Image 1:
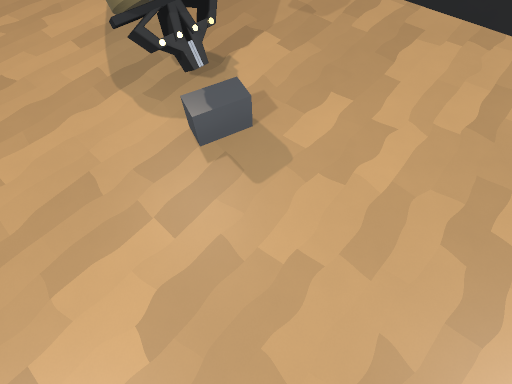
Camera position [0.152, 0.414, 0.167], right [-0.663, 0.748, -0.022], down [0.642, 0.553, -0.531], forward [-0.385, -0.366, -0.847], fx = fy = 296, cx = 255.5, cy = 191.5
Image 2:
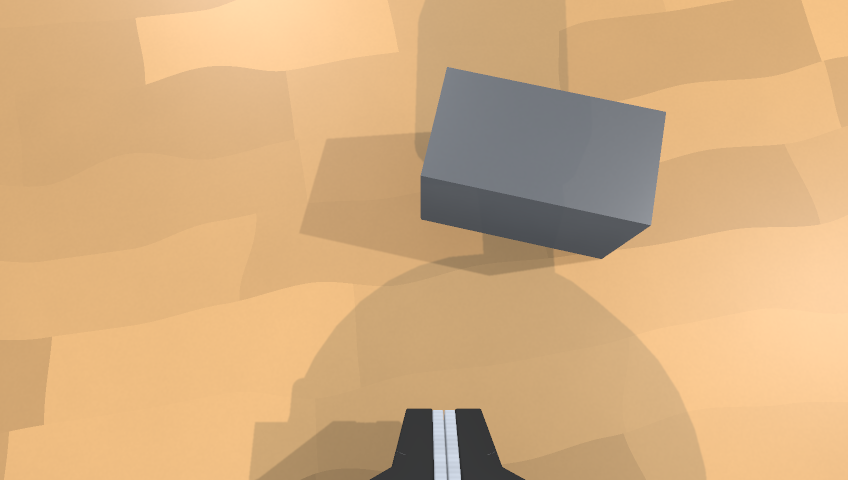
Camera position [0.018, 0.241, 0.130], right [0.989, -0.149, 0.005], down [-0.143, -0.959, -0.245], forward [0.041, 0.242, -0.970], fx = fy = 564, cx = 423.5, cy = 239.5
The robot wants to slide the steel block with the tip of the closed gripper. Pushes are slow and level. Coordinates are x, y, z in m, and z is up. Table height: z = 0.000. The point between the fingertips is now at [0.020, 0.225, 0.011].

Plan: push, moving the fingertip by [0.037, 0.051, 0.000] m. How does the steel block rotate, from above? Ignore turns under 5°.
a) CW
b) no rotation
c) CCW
c
